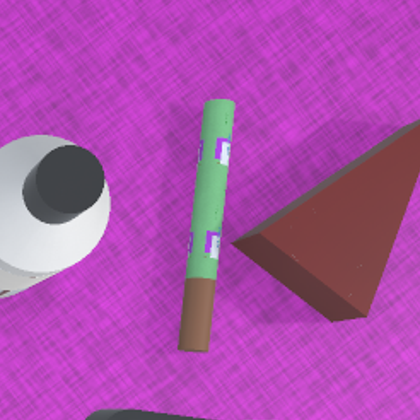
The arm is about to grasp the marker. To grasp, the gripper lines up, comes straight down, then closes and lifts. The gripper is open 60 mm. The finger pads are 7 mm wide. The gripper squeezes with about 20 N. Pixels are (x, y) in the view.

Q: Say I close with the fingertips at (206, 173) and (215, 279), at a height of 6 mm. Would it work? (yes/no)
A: no
